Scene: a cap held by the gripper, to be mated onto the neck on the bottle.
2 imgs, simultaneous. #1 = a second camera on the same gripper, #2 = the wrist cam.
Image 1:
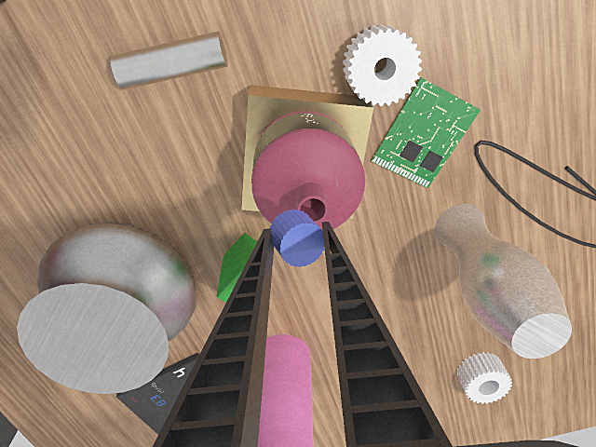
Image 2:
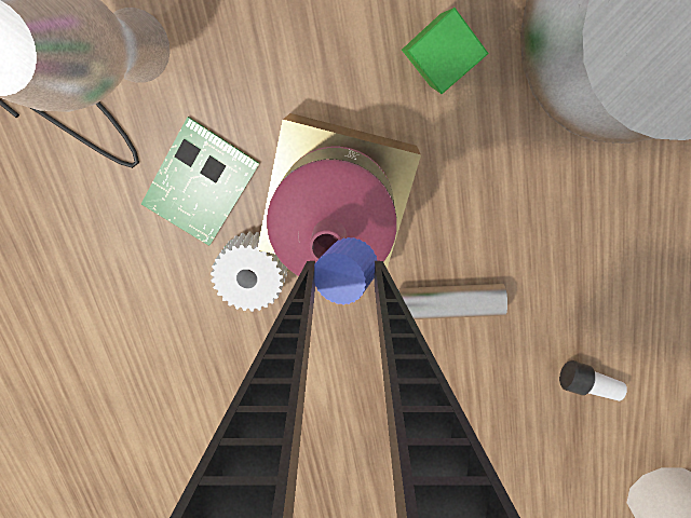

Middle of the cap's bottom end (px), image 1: [291, 230]
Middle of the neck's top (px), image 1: [312, 210]
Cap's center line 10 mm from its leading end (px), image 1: [299, 241]
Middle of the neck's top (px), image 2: [326, 247]
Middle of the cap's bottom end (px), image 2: [352, 262]
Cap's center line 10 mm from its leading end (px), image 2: [342, 274]
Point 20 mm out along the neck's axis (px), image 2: [322, 269]
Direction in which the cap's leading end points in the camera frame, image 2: [0.34, -0.39, 0.86]
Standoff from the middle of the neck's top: 14.2 mm
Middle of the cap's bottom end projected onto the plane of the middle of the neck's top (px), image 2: [353, 247]
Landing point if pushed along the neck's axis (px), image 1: [289, 213]
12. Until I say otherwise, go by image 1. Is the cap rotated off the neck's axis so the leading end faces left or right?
Left
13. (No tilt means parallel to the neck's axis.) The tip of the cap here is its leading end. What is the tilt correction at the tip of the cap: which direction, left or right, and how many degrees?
Right, 17.3°
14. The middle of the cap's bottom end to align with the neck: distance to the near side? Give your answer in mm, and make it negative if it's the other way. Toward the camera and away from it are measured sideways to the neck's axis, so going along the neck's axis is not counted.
0.4
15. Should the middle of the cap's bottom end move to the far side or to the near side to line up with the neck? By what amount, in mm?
Near side, 0.4 mm
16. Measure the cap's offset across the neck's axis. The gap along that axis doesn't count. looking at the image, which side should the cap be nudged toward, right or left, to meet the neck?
right
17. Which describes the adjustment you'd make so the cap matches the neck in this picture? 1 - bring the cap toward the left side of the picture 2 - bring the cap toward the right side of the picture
2
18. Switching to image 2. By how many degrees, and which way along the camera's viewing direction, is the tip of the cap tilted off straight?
4.3° toward the camera
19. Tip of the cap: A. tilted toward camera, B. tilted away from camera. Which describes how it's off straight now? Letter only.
A
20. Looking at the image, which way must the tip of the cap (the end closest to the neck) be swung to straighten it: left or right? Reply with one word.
left
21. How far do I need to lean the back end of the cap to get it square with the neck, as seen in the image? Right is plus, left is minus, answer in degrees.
16.9°
